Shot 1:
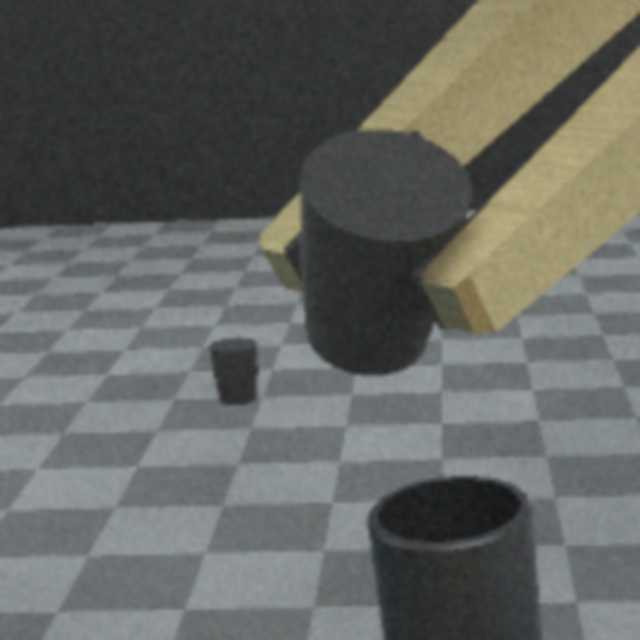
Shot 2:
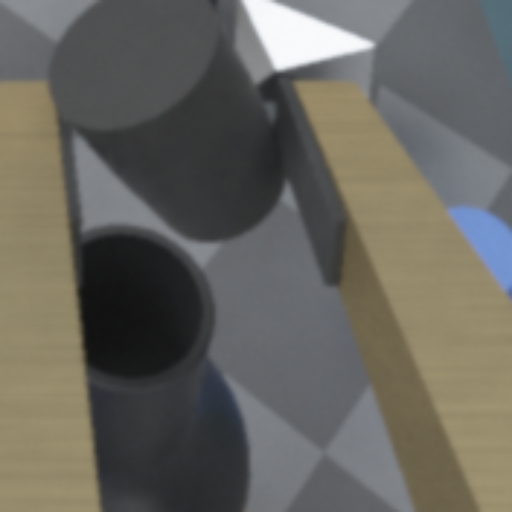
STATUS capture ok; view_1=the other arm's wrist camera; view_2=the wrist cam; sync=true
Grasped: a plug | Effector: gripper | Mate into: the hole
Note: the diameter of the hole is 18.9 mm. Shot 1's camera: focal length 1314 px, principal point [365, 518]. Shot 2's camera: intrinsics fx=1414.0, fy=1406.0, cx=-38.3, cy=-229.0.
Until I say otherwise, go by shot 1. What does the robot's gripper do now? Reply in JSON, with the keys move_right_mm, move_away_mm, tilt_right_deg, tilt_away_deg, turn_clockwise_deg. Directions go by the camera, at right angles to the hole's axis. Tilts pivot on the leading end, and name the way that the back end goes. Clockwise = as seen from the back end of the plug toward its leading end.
{"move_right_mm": 7.8, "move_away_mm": -5.8, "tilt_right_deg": -11, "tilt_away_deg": 28, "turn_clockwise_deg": 0}
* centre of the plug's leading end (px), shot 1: [367, 331]
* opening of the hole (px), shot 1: [448, 509]
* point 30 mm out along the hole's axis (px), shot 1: [424, 288]
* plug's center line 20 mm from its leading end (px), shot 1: [383, 208]
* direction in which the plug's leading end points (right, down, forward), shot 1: [-0.10, 0.60, 0.79]
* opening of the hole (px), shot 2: [126, 303]
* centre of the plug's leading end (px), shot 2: [221, 180]
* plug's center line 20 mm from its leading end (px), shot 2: [145, 72]
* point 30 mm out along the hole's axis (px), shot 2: [145, 171]
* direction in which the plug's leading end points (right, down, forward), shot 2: [0.49, 0.72, 0.49]
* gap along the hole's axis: 23.8 mm
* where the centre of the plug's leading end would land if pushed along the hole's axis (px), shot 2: [199, 283]
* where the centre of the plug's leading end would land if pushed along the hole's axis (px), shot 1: [388, 497]
